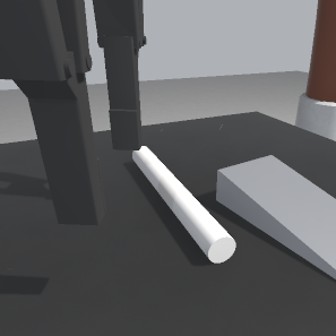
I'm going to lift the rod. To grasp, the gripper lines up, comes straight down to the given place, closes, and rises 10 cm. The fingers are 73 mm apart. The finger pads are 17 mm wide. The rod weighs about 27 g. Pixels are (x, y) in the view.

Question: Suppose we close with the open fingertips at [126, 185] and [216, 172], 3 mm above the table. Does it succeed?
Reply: Yes.
